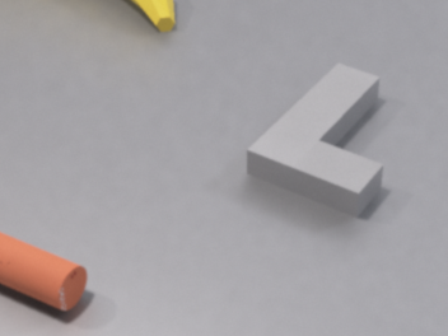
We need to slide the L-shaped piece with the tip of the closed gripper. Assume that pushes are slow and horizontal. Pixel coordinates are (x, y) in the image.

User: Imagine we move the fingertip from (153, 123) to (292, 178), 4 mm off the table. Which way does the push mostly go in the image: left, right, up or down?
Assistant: right

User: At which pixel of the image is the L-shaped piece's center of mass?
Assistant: (321, 137)

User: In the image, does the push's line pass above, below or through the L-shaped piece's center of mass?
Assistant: Below it

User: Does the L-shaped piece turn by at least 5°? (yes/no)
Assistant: yes
